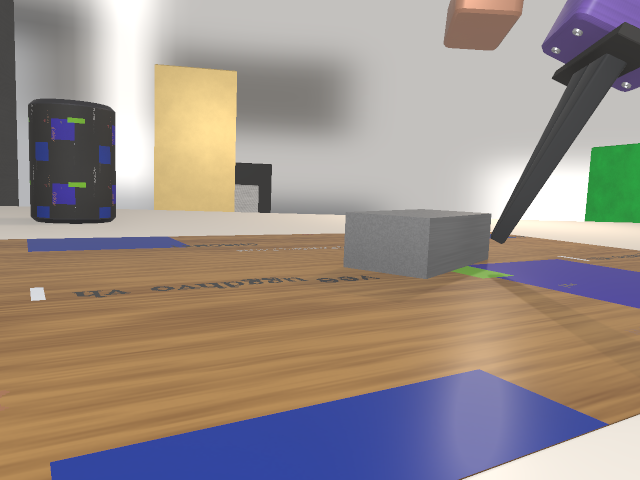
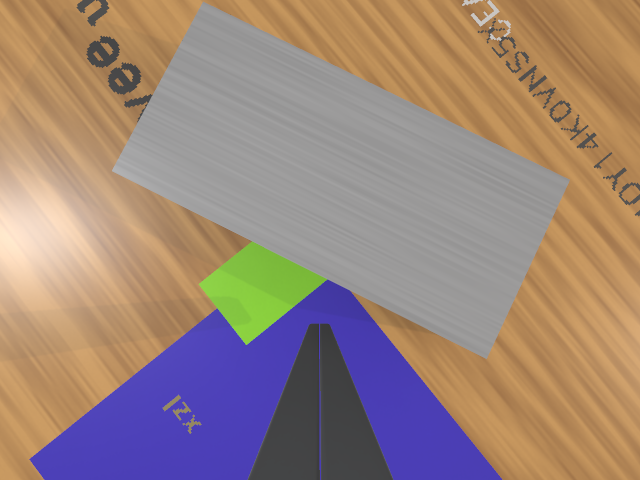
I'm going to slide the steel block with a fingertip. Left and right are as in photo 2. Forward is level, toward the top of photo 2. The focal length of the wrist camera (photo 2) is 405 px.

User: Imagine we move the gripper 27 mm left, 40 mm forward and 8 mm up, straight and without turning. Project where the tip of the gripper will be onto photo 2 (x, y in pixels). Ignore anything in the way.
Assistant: (214, 181)

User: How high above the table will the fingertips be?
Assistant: 24 mm

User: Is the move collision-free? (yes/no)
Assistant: no

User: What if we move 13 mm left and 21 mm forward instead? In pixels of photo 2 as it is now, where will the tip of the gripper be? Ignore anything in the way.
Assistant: (271, 257)
